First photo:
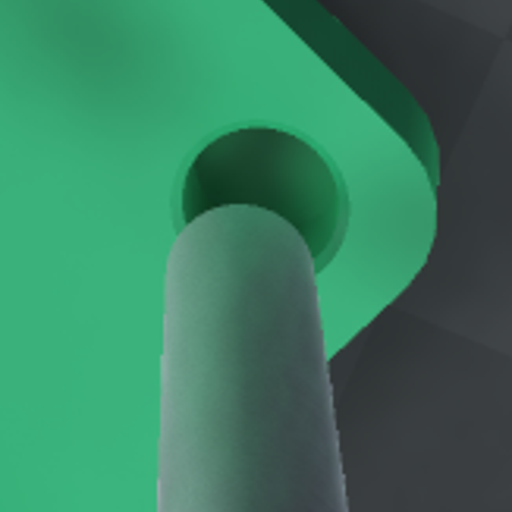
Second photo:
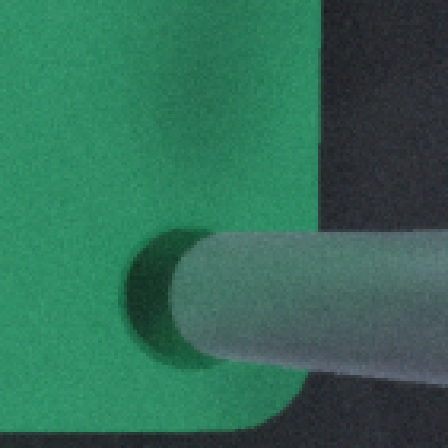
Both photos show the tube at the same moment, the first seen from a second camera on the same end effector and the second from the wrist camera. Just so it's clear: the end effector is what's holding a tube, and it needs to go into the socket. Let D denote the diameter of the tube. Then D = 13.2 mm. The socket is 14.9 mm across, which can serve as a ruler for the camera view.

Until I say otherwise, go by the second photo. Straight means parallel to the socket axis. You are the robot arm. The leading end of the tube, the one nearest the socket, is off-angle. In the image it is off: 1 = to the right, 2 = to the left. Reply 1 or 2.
2
